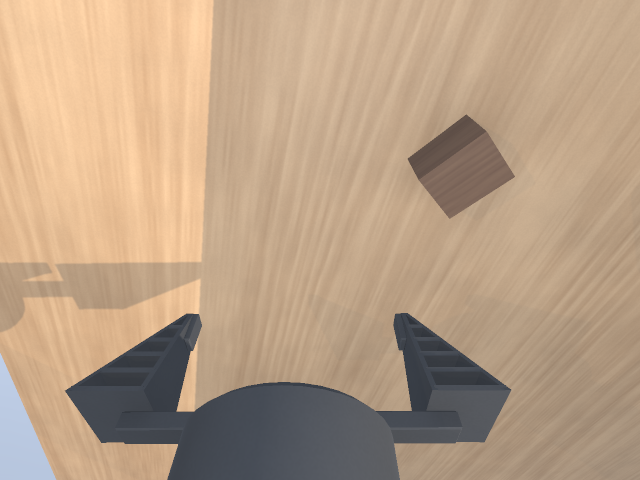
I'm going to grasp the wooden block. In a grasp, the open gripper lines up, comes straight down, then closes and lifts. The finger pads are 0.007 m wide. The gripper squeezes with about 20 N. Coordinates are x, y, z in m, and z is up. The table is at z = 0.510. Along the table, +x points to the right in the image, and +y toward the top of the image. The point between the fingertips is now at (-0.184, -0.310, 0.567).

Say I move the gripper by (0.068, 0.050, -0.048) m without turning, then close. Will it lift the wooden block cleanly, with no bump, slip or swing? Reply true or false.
true

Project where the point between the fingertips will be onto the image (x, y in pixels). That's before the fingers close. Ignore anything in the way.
(447, 164)
